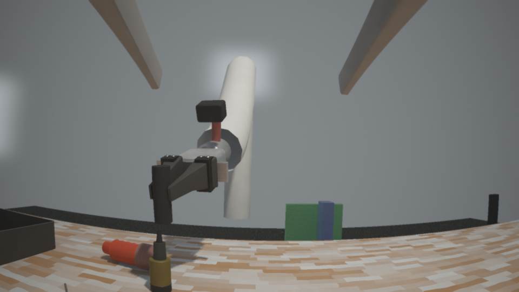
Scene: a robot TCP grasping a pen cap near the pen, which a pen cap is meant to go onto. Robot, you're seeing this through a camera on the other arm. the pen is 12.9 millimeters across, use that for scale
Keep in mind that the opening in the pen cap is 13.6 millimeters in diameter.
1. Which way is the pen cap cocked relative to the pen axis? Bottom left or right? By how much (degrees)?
Right, 4°
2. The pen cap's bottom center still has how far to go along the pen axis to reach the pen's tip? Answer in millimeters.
8 mm
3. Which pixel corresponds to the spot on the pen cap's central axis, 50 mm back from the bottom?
[161, 169]
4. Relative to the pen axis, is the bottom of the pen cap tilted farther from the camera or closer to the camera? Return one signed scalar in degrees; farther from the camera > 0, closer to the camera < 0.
7
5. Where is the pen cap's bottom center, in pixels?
[163, 221]
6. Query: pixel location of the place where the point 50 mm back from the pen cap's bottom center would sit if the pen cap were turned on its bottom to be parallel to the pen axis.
[164, 169]
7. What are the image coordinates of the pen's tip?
[159, 231]
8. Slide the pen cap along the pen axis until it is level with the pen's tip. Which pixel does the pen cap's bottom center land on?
[163, 230]
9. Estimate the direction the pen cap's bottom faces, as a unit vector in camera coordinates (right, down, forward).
[0.00, 1.00, 0.04]
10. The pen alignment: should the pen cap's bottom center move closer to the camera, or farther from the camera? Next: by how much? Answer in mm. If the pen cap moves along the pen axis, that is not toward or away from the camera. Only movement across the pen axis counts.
Unclear from this view: somewhere between 14 mm closer and 6 mm farther. A closer look or another angle would help.
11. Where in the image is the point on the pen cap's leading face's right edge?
[172, 221]
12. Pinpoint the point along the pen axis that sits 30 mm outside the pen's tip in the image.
[159, 199]
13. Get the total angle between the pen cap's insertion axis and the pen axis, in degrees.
8°
